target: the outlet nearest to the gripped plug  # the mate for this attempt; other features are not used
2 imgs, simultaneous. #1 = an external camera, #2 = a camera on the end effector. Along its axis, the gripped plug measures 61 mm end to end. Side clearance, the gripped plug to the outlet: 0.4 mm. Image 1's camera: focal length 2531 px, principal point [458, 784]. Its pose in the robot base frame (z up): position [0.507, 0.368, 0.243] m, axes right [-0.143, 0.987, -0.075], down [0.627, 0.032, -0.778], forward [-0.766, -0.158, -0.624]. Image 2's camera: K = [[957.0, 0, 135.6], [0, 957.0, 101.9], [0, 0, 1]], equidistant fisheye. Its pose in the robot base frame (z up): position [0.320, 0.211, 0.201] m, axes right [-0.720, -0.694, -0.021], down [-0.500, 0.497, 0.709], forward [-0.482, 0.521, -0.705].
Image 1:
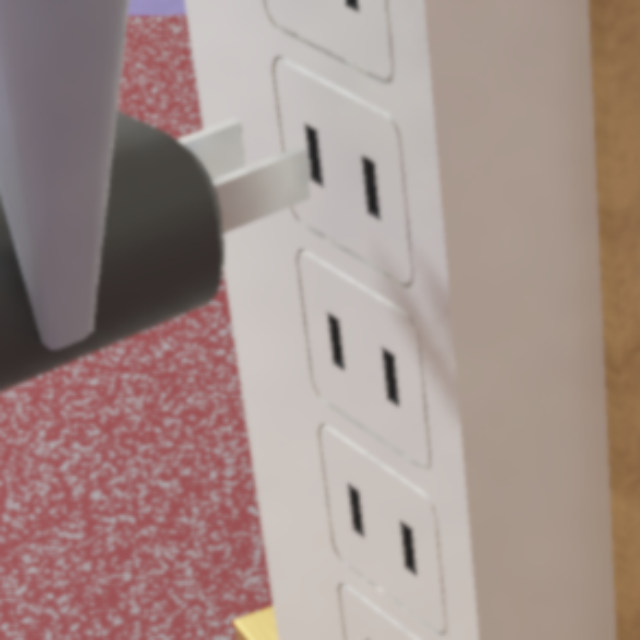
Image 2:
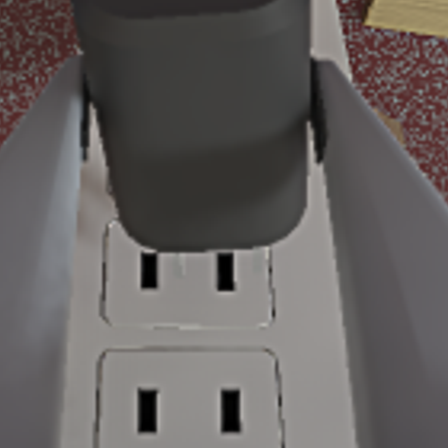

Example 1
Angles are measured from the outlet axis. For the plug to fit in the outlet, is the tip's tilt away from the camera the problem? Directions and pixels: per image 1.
Yes
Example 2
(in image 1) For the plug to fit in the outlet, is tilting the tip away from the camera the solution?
No
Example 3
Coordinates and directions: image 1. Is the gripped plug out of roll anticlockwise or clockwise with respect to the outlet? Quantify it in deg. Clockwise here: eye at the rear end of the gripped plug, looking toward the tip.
0°
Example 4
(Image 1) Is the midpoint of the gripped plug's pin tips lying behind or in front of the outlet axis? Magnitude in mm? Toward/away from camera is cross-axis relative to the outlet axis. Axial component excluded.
Behind, 2.9 mm
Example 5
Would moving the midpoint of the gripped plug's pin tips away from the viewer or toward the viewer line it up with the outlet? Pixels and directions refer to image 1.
Toward
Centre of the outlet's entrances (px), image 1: [342, 171]
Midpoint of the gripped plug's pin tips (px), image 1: [273, 157]
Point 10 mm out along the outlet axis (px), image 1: [274, 197]
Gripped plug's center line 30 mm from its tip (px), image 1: [74, 235]
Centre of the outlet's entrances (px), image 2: [187, 271]
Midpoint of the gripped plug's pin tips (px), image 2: [218, 260]
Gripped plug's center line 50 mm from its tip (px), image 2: [196, 36]
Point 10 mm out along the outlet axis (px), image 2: [189, 235]
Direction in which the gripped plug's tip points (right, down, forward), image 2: [0.12, 0.67, 0.73]
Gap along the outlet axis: 6.7 mm
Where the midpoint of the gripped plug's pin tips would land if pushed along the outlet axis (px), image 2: [215, 284]
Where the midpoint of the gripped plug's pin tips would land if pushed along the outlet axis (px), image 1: [319, 140]
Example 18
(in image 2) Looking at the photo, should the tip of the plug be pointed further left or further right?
It should be pointed further left.
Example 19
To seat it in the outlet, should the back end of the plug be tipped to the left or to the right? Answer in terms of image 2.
right
